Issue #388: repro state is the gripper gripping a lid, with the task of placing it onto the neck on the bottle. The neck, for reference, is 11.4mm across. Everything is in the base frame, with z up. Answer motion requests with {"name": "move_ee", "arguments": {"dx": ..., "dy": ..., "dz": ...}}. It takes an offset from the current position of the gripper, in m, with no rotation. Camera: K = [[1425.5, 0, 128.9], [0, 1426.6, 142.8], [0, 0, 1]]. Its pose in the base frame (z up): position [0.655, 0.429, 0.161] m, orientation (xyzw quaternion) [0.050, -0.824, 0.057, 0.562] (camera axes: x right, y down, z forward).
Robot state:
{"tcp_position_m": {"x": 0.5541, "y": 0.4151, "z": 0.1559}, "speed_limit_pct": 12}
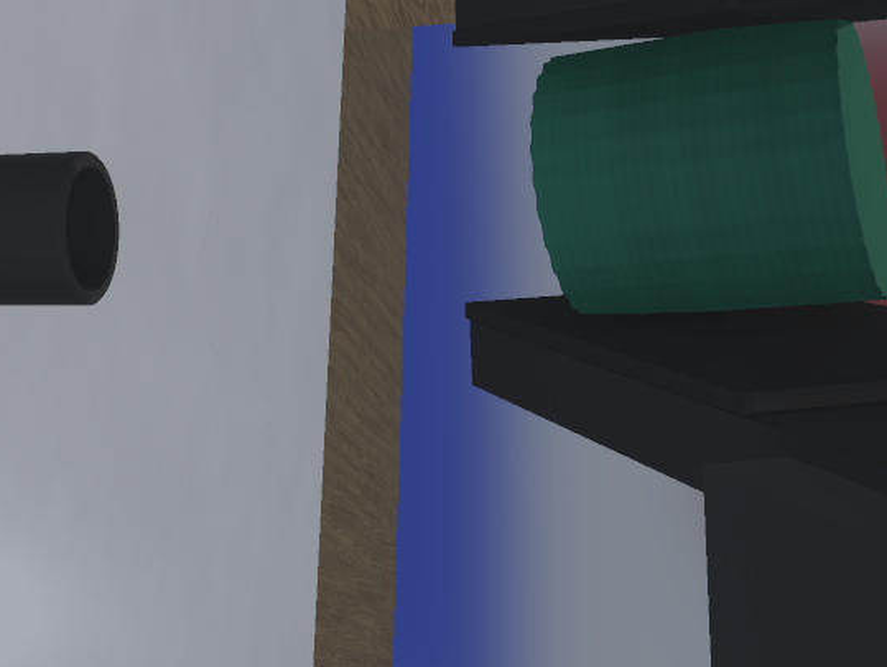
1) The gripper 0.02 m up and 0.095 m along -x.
{"name": "move_ee", "arguments": {"dx": -0.0950, "dy": 0.0000, "dz": 0.0200}}
